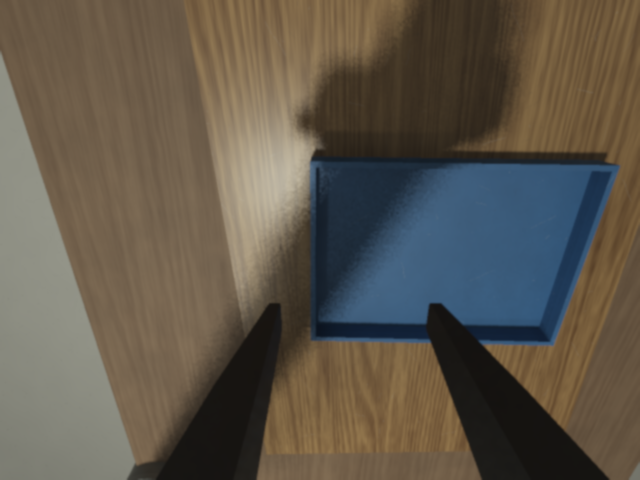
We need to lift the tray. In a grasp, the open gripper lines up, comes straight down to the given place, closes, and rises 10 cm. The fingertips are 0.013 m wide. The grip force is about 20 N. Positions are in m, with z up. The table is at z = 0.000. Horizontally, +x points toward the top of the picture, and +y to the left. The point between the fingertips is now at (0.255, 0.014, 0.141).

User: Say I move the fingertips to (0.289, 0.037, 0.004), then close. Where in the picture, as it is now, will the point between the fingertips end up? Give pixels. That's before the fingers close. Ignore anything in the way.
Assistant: (310, 162)

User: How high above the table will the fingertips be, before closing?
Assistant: 0.004 m

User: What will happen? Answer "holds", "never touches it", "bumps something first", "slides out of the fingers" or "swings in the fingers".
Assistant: bumps something first
